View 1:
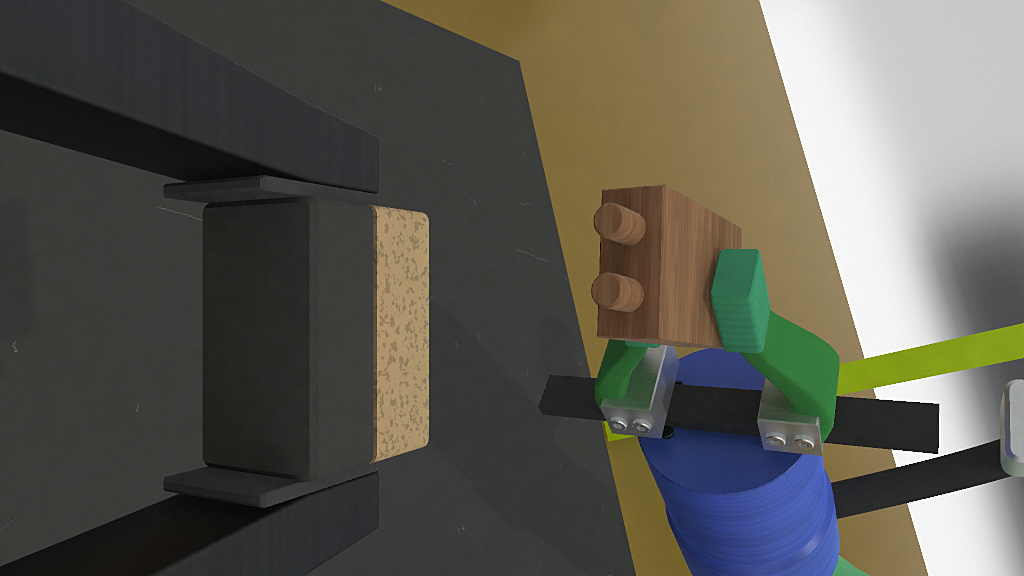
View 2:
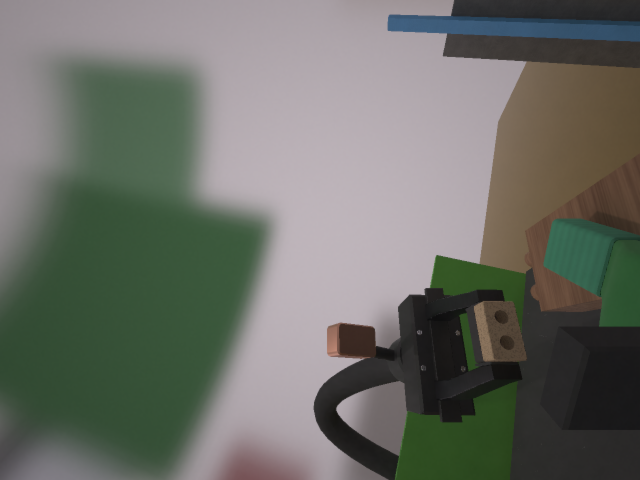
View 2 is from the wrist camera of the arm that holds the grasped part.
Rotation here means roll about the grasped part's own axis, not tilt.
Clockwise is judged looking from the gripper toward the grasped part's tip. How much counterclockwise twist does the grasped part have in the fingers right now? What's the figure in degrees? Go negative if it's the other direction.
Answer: -1
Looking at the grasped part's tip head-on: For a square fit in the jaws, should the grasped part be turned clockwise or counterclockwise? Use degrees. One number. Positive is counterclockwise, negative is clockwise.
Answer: -1
